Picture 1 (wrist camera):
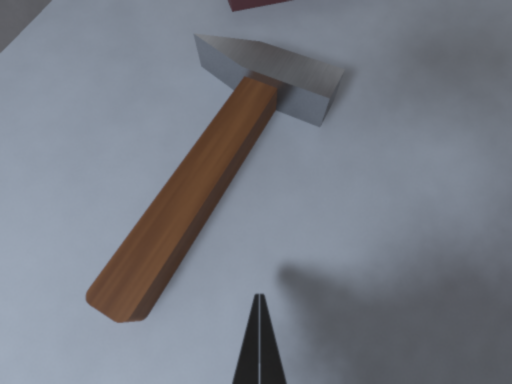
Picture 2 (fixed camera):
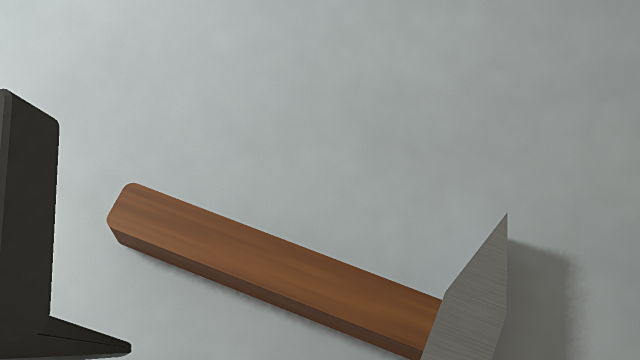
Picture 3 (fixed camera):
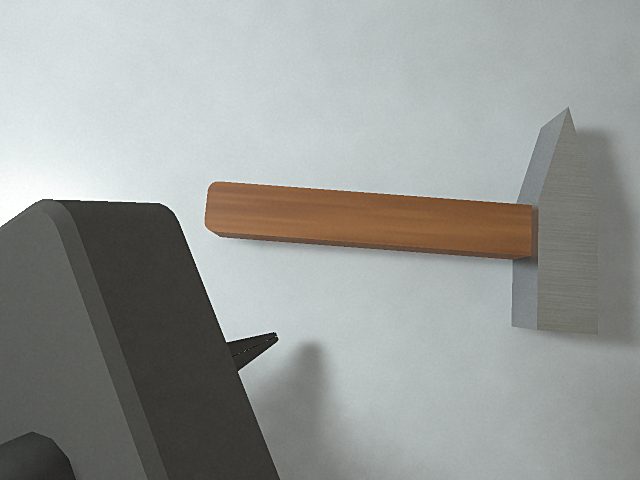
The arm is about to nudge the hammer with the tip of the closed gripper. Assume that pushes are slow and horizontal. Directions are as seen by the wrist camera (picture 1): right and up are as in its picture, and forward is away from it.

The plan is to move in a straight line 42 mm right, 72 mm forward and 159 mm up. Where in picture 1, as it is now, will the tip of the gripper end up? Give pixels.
(314, 45)

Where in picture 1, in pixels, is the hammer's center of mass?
(268, 86)

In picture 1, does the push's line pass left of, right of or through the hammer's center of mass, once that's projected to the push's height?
Right of it

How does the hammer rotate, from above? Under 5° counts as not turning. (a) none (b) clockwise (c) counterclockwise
c
